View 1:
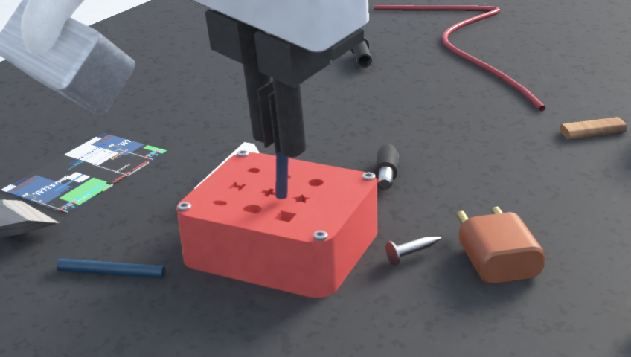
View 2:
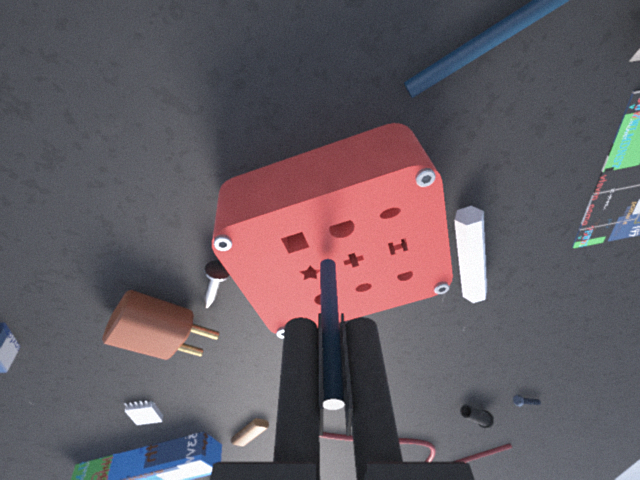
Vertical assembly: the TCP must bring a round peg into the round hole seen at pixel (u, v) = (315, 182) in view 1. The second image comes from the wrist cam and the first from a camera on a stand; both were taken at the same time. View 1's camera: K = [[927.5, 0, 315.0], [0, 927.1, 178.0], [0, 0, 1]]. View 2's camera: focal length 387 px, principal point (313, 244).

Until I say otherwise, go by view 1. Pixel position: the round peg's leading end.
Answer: (281, 195)
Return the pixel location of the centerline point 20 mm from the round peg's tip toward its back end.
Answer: (282, 161)
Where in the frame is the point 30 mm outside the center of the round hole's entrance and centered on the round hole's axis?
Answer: (313, 129)
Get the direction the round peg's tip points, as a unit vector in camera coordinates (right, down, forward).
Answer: [-0.04, 0.84, 0.54]
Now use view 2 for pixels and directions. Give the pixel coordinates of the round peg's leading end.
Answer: (327, 264)
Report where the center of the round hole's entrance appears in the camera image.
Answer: (323, 299)
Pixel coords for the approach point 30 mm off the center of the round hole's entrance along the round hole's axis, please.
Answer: (332, 361)
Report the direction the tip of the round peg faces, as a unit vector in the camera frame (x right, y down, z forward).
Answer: [0.00, -0.67, 0.74]
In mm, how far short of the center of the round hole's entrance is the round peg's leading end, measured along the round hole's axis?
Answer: 2.5 mm
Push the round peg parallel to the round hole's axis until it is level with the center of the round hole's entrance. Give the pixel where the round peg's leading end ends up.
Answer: (326, 259)
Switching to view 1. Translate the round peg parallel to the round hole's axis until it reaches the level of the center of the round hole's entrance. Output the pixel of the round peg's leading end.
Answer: (281, 200)
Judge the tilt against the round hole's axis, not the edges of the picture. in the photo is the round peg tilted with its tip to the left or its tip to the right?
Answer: left
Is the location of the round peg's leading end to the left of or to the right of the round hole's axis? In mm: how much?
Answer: left, 17.6 mm
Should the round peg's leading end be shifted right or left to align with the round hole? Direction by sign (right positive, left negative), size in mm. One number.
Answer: 17.6
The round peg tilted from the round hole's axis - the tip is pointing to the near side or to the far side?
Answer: far side
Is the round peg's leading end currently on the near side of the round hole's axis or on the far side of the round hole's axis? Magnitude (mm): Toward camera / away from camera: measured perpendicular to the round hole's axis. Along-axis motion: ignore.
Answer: near side, 16.2 mm
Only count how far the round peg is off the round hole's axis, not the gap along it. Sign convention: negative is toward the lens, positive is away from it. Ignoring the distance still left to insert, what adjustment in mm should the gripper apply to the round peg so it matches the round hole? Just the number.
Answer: 16.2
